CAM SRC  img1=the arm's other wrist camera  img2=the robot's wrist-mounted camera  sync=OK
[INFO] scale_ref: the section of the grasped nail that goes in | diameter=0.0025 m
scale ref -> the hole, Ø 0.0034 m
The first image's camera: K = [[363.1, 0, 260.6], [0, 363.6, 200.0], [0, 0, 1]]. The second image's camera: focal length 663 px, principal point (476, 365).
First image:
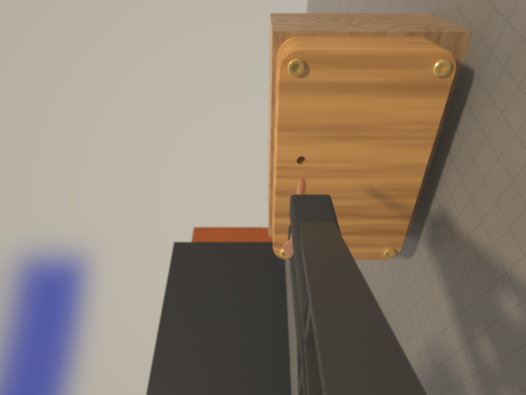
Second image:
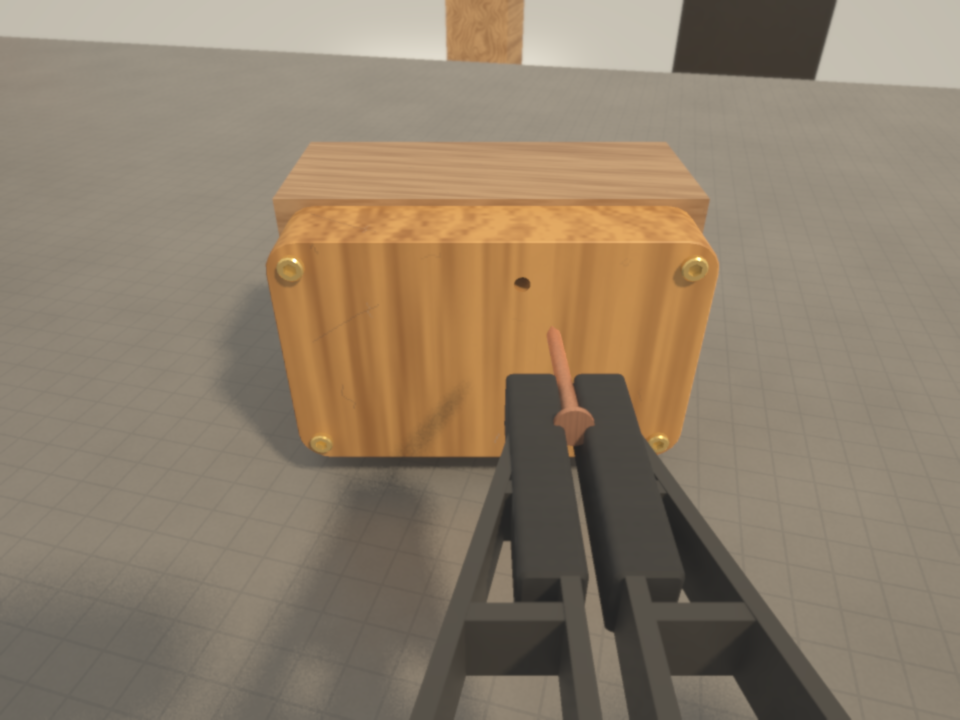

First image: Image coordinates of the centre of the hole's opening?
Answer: (301, 160)

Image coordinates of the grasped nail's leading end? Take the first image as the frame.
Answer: (302, 176)

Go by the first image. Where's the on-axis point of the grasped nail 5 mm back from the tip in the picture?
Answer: (301, 185)

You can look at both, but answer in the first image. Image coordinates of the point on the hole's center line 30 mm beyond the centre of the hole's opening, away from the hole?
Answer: (310, 208)

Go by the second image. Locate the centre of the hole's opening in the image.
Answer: (522, 284)

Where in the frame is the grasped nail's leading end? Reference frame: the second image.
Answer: (551, 326)

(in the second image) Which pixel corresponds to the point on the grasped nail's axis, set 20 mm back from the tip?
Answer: (562, 378)

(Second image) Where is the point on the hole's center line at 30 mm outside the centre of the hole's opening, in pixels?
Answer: (532, 371)

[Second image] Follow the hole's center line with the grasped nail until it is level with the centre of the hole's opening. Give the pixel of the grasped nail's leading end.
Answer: (543, 278)

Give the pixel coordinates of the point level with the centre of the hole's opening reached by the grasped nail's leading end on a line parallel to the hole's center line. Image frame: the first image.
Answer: (298, 150)

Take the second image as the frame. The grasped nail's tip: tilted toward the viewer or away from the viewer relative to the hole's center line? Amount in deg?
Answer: away, 9 degrees

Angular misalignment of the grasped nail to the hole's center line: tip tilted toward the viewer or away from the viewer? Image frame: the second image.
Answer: away

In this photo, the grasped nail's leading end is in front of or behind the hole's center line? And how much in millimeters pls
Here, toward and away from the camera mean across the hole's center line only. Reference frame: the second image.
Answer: in front, 1 mm

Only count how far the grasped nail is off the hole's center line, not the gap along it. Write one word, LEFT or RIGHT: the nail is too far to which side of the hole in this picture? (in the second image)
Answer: RIGHT

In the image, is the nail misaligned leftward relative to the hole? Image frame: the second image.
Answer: No

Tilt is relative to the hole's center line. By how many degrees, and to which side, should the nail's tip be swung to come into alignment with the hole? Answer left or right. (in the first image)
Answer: 9 degrees, left

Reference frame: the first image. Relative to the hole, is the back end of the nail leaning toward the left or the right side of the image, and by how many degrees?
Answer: Toward the left side, 9 degrees
